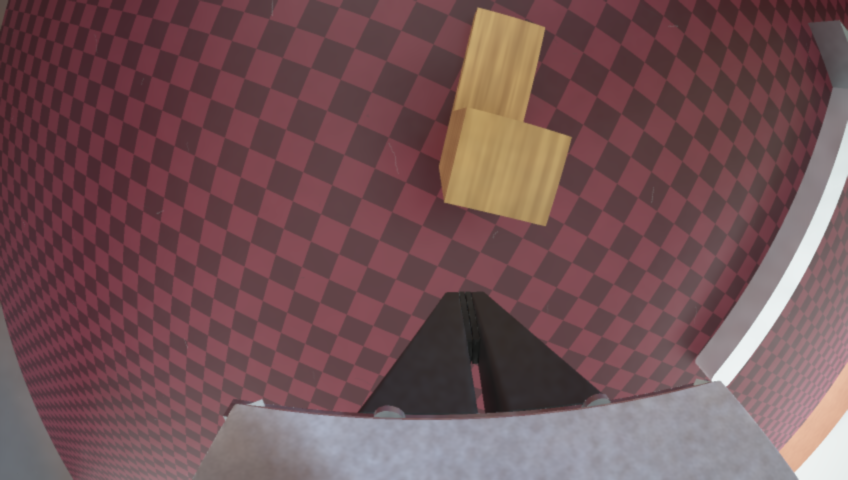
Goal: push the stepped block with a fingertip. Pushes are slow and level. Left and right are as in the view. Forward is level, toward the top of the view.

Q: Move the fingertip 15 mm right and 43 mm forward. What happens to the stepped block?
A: It slides, and turns counterclockwise by about 15° (seen from above).

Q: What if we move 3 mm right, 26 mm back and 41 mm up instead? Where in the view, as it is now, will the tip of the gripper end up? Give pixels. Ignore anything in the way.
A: (481, 455)

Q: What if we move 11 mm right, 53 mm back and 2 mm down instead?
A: (483, 410)
